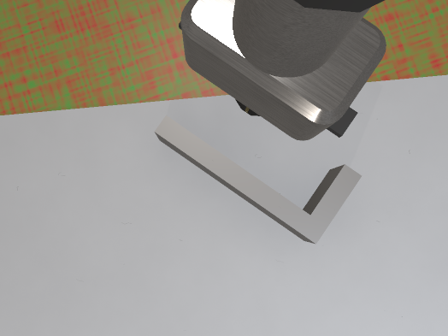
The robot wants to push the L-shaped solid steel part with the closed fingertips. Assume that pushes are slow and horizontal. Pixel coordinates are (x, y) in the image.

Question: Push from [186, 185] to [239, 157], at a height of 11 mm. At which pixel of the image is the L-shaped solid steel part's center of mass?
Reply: [260, 184]

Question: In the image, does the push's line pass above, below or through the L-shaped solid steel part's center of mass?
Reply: Above it

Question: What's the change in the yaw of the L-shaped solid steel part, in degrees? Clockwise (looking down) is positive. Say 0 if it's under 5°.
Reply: 24
